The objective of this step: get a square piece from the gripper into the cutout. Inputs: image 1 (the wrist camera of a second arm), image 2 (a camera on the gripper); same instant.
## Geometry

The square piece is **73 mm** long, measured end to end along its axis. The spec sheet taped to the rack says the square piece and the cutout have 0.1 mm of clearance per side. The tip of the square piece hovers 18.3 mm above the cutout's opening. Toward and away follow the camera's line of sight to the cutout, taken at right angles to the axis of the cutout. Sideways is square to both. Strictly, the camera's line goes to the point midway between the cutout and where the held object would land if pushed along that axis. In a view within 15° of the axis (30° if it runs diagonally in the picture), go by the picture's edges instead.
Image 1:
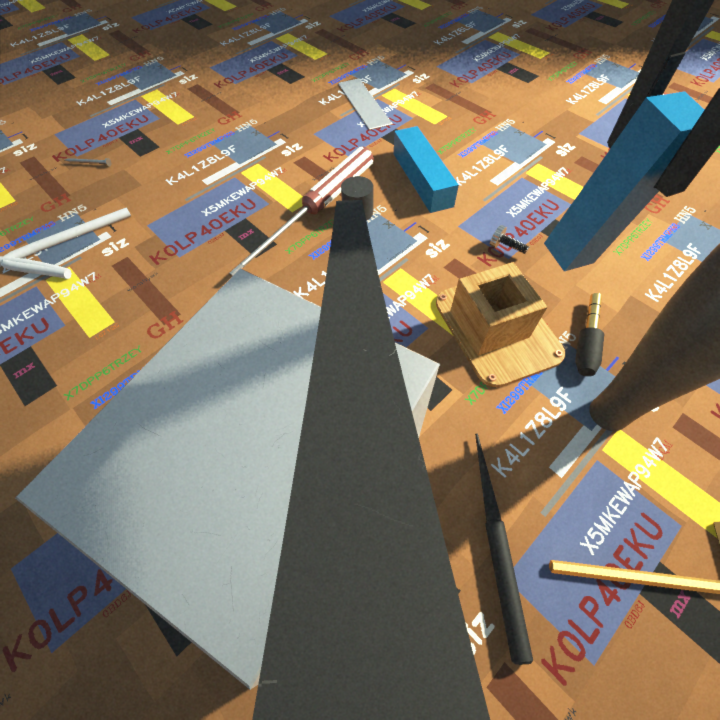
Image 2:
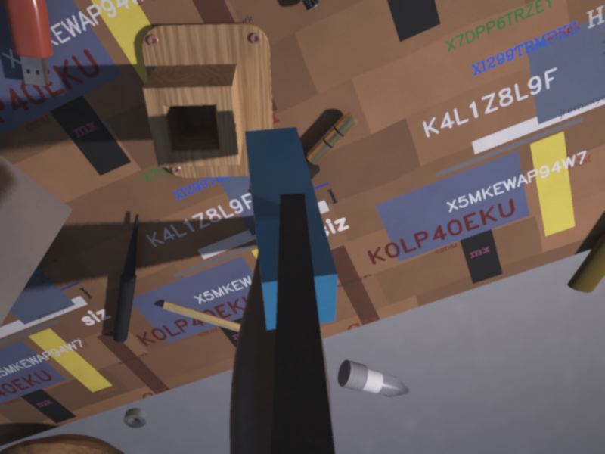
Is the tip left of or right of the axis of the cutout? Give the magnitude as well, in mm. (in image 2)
Right, 30.8 mm
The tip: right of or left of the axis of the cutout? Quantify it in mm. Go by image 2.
Right, 30.8 mm
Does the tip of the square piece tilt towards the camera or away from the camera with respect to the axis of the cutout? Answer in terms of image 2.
Towards
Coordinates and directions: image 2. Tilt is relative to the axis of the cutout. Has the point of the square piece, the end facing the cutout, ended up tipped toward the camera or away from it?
Toward the camera
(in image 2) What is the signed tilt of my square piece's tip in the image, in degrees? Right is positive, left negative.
-7°
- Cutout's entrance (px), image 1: (502, 292)
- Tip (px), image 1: (568, 253)
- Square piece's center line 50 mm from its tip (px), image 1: (637, 167)
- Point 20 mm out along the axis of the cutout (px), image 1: (513, 265)
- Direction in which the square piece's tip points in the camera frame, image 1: [-0.11, 0.45, 0.89]
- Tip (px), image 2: (272, 151)
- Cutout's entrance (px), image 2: (193, 129)
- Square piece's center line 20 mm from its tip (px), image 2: (278, 182)
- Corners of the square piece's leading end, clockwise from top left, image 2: (244, 131), (296, 126), (297, 169), (249, 174)
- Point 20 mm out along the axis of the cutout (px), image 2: (185, 151)
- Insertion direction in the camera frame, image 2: [-0.05, -0.58, 0.82]
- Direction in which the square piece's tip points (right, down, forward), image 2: [-0.15, -0.65, 0.75]
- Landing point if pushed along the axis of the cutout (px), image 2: (272, 131)
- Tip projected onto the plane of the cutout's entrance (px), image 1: (554, 278)
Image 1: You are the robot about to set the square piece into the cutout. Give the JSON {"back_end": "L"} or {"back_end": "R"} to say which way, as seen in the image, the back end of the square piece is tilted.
{"back_end": "R"}
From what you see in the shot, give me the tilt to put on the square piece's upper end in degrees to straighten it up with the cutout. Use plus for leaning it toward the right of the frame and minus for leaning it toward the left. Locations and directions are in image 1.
-8°
